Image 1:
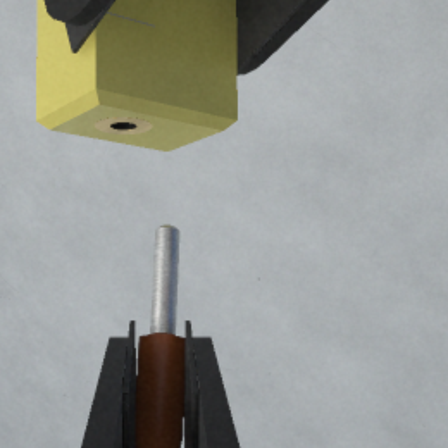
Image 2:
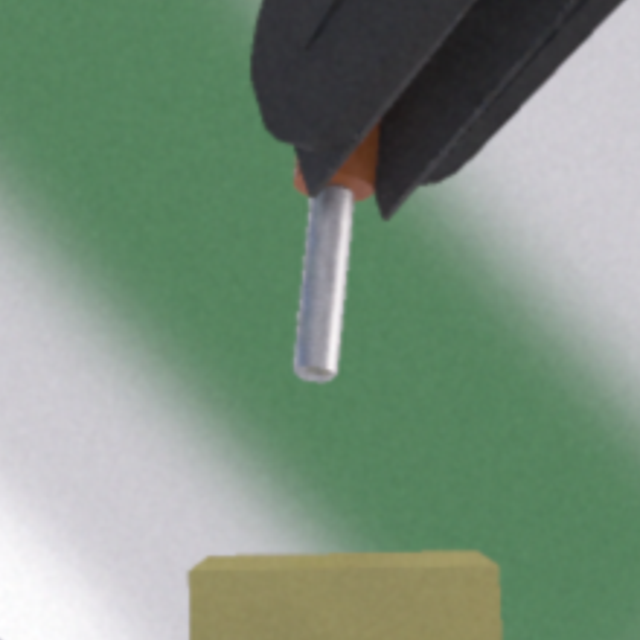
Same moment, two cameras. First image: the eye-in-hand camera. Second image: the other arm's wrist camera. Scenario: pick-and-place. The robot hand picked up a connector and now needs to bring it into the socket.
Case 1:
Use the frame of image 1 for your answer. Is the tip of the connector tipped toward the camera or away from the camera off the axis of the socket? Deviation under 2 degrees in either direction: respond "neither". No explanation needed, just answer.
away
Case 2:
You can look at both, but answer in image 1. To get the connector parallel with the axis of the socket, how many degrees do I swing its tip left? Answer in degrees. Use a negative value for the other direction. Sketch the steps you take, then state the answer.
Tip at (167, 227)
30 mm back along its center line: (159, 417)
If it were straight, that would be at (168, 418)
The difference has a component of 9.7 px left
At about 6.53 px/mm, that's 9.7 / 6.53 = 1.5 mm
Its rear end leans asin(1.5 / 30) = 3° that way, so its tip points right
Answer: 3
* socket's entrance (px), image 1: (123, 125)
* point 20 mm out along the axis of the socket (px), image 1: (123, 248)
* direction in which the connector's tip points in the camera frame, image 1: [0.04, -0.97, 0.24]
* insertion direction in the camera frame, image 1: [0.00, -0.99, 0.10]
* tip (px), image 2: (314, 378)
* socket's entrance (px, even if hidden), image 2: (374, 567)
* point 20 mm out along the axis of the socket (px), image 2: (368, 361)
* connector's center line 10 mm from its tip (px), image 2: (324, 271)
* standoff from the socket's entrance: 16.9 mm
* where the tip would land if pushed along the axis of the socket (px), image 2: (318, 558)
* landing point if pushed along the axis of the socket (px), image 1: (167, 124)
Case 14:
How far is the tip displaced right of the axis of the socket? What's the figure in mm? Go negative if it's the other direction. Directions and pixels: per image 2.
-5.1
